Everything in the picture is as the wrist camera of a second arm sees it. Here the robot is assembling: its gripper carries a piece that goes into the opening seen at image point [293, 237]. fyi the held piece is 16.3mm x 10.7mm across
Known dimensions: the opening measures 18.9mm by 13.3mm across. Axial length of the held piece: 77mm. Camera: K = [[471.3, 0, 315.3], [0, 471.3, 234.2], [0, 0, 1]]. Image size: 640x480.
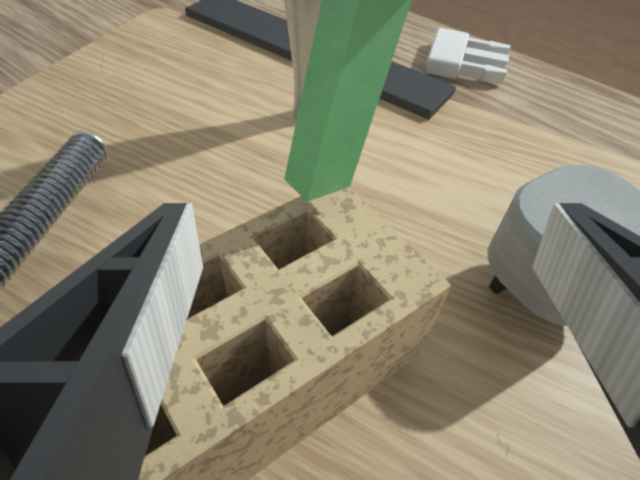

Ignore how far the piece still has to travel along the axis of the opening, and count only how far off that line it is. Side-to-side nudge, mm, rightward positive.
-6 mm
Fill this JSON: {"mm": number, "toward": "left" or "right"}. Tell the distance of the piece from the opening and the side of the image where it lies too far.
{"mm": 6, "toward": "right"}
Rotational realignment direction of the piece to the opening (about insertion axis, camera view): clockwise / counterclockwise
clockwise
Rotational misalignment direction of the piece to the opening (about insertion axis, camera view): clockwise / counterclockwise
counterclockwise
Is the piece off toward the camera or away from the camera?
away from the camera
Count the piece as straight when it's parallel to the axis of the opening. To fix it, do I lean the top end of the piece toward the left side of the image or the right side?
Left side
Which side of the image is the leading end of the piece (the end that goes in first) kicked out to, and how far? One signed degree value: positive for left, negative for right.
10.0°
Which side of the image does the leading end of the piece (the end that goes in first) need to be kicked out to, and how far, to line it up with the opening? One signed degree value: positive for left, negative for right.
-10.0°
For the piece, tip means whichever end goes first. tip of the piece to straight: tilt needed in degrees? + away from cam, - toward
+7.1°
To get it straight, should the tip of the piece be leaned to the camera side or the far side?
Lean it 7.1° to the far side.
